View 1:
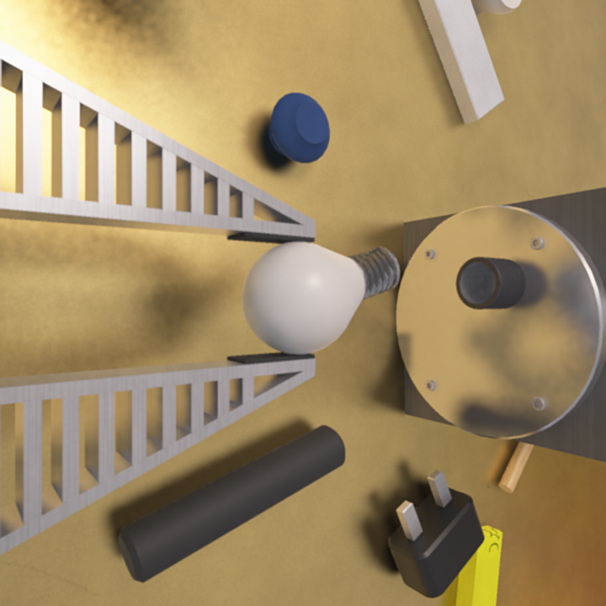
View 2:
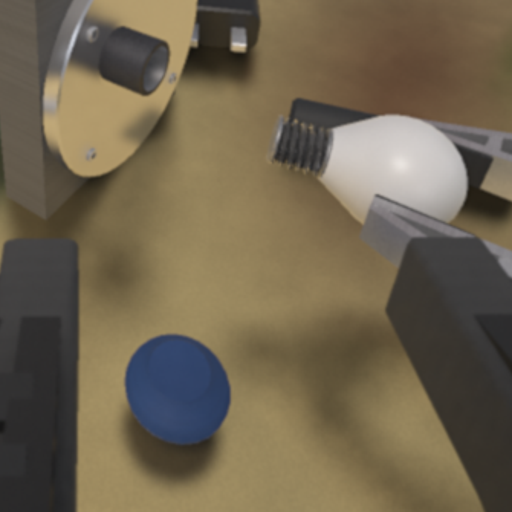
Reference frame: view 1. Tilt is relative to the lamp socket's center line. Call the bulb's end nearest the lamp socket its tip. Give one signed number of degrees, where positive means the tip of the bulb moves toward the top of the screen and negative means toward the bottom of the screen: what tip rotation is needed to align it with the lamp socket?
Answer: -17
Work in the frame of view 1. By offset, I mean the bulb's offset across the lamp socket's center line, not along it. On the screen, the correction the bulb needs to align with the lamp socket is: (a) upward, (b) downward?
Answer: (b) downward
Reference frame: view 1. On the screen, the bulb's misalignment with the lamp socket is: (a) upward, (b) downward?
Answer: (a) upward
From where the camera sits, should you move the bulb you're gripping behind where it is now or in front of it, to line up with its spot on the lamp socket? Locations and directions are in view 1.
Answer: In front
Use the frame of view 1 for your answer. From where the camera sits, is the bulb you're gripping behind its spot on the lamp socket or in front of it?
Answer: Behind
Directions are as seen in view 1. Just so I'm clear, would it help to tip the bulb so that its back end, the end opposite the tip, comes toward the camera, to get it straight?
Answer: Yes
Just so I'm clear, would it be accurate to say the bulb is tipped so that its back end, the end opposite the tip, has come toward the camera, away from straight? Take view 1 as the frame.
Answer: No
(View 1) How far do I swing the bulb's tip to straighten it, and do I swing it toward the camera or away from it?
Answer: 5°, away from the camera
